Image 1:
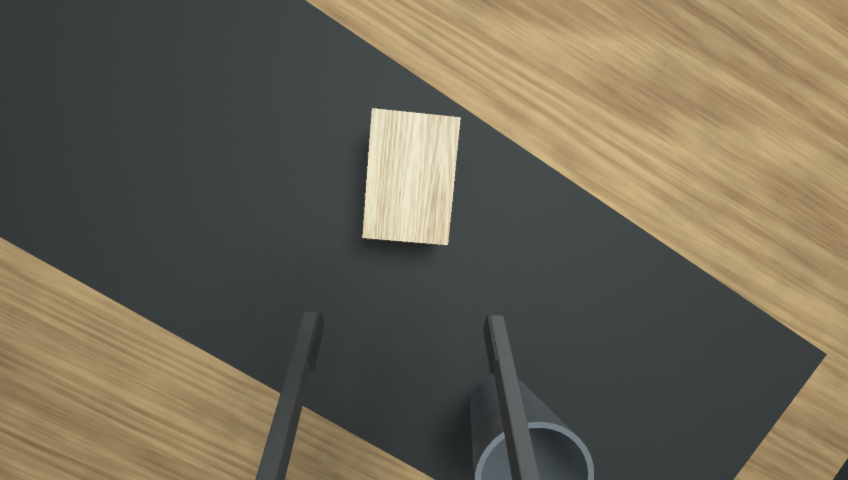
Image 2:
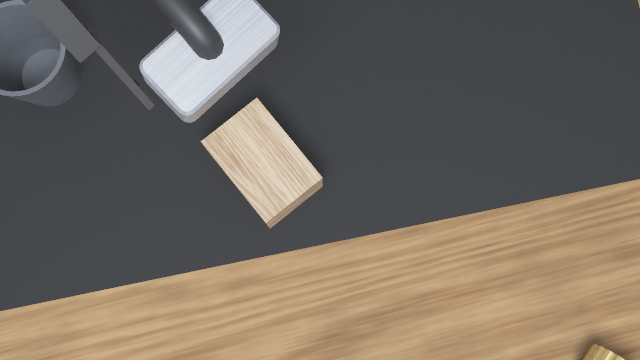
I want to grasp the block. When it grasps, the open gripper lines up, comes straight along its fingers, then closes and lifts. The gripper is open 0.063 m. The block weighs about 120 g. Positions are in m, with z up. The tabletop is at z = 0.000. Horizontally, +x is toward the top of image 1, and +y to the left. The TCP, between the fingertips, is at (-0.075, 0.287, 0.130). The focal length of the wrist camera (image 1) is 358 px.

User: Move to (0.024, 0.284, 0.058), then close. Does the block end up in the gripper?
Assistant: No.
